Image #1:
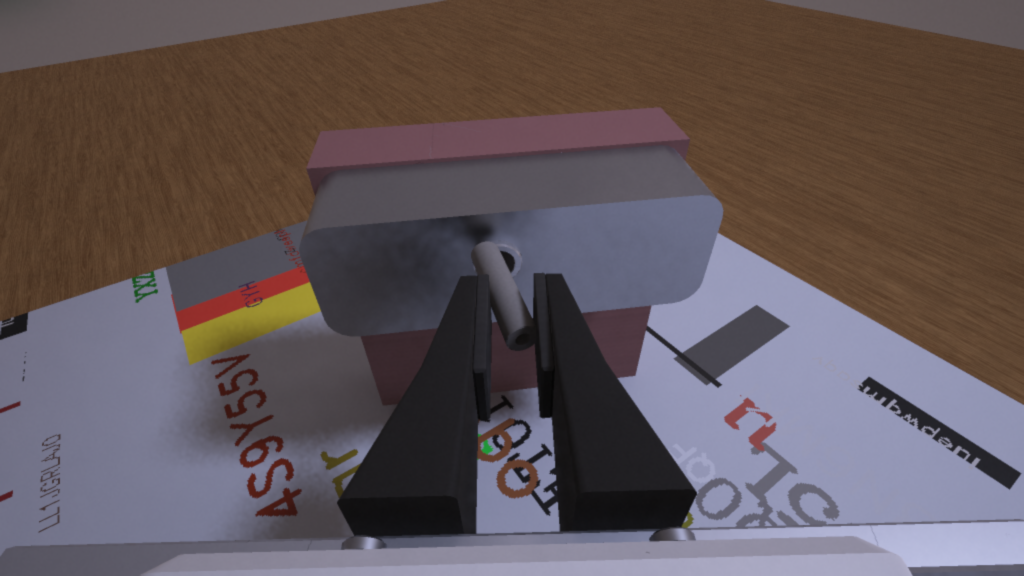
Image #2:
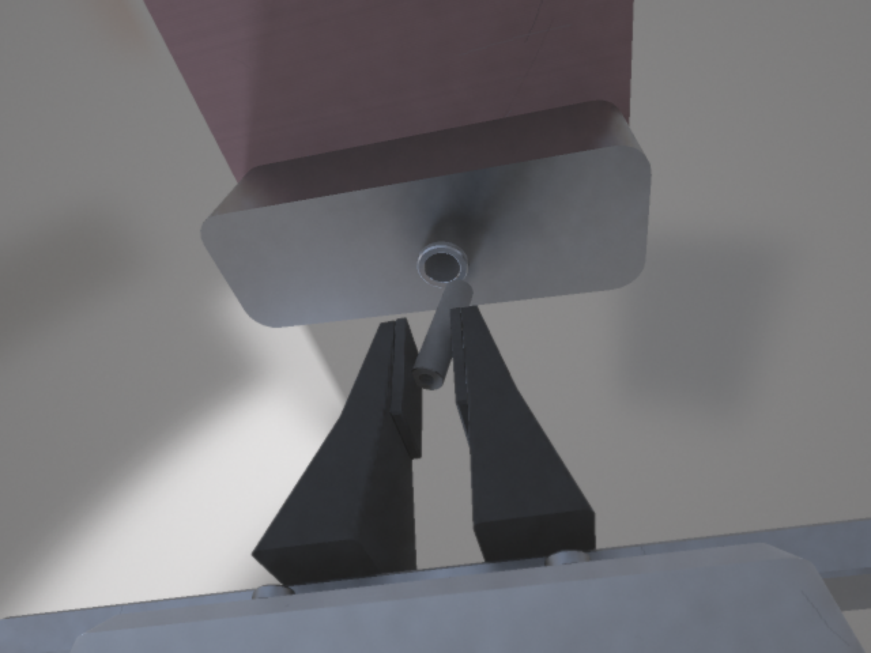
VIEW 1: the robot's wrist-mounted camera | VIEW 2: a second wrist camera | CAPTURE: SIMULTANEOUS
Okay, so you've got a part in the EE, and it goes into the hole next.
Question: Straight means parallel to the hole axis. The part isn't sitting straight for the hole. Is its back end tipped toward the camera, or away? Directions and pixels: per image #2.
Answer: Away

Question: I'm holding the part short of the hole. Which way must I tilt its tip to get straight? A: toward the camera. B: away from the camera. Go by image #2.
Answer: B

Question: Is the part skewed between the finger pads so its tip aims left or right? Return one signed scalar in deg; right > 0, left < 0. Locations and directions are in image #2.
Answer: 16

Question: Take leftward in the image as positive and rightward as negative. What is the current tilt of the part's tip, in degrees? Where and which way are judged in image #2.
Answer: -10°

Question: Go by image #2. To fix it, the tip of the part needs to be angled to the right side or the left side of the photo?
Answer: It needs to be angled to the left side.

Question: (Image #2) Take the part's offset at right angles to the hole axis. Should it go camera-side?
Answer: Yes.

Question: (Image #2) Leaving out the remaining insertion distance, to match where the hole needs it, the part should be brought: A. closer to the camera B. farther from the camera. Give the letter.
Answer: A

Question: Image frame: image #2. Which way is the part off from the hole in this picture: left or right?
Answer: right
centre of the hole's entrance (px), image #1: (498, 265)
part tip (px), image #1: (484, 253)
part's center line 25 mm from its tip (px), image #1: (516, 324)
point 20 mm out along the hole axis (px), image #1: (507, 320)
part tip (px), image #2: (459, 290)
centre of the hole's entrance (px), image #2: (442, 268)
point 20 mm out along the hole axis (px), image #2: (434, 322)
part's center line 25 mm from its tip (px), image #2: (432, 364)
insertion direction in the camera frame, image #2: [0.09, -0.67, 0.74]
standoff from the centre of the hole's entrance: 2 mm
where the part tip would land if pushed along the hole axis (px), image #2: (459, 285)
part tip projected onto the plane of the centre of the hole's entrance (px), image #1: (484, 248)

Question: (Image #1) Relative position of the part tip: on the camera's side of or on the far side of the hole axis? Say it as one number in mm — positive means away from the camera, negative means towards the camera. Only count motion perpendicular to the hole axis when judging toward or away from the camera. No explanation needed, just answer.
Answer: -6
